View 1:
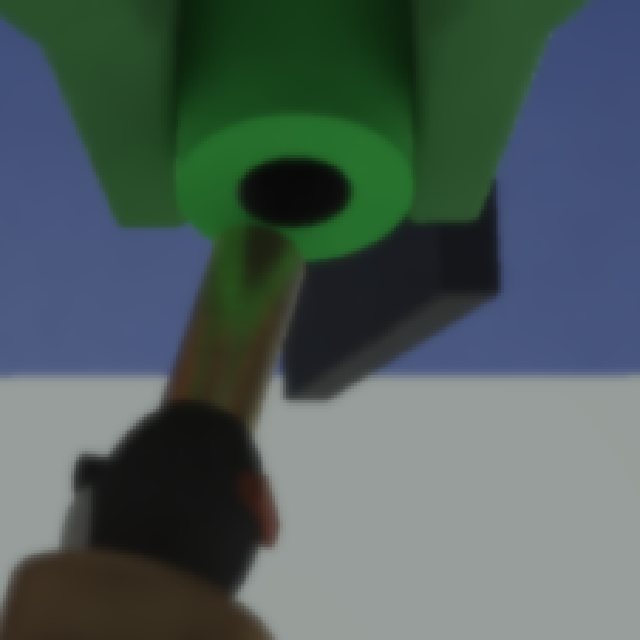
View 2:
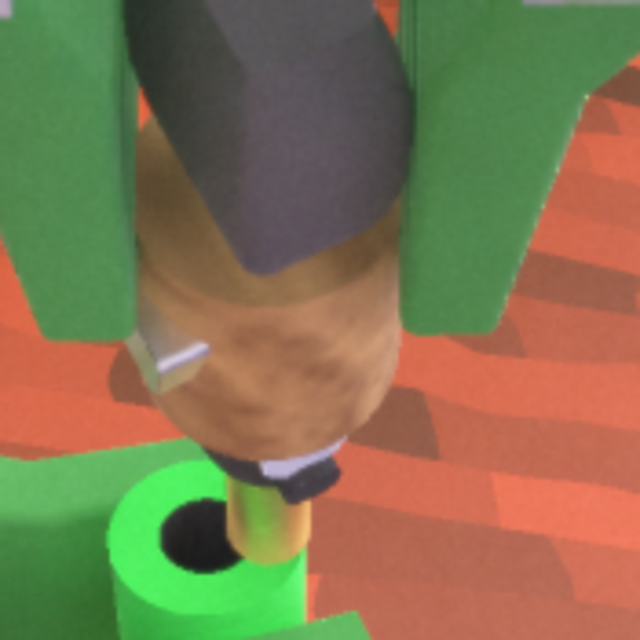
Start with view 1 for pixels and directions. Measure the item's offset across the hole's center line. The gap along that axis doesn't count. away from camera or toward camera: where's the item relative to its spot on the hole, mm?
away from camera, 4.1 mm

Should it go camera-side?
Yes.

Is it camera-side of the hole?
No.

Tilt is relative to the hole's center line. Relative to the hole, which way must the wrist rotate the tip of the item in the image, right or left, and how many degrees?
Left, 14 degrees

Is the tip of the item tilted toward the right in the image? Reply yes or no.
yes

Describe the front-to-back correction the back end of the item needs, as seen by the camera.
Leaning away from the camera

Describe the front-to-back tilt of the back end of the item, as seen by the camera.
Leaning toward the camera

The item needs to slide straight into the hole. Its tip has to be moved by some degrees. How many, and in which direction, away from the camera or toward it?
4 degrees, toward the camera.

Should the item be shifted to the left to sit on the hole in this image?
No

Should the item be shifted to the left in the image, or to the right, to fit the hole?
It should be shifted to the right.
